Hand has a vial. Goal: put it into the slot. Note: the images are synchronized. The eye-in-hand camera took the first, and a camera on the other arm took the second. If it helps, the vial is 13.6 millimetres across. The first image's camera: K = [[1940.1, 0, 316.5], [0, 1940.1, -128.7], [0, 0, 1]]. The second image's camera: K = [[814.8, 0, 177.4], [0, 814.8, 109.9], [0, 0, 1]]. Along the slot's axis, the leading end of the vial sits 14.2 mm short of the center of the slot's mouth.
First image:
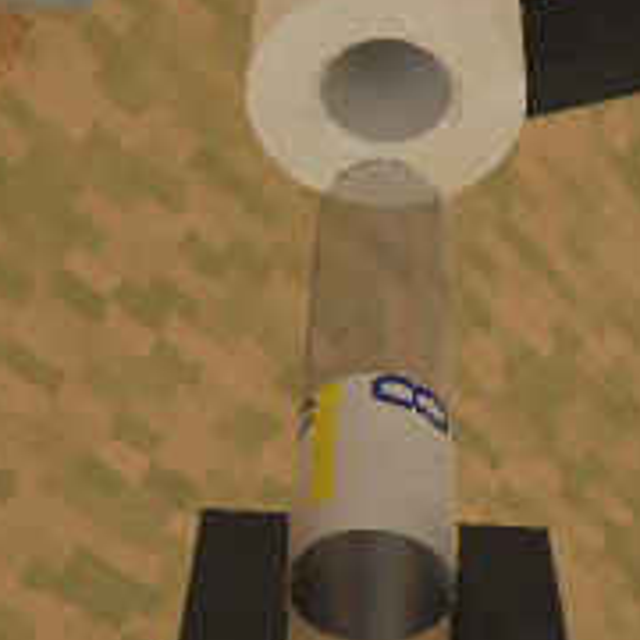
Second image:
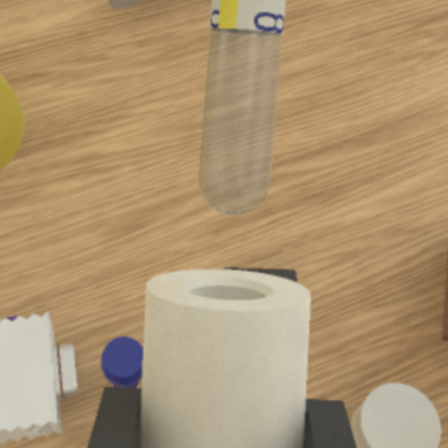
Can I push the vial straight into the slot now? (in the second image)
Yes. It's lined up and straight, so guide it straight in.

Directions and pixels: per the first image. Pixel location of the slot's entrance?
(385, 99)

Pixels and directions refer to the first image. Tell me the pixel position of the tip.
(382, 184)

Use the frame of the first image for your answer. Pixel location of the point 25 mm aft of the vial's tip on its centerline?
(377, 354)

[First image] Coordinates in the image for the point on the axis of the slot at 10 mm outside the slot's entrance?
(384, 158)

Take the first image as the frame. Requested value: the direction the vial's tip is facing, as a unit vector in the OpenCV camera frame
[0.05, -0.50, 0.87]

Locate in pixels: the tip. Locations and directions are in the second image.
(231, 213)

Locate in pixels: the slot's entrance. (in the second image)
(227, 288)

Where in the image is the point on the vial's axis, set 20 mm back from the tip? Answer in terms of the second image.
(239, 108)

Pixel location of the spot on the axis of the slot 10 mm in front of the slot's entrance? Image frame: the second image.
(230, 235)

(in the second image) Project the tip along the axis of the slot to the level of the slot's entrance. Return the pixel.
(228, 288)

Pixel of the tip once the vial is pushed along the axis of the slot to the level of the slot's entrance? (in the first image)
(384, 99)

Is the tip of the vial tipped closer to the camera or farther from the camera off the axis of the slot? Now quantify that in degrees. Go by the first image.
2.0° farther

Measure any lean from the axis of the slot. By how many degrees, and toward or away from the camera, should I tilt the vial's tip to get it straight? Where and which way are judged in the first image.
2.0 degrees, toward the camera.
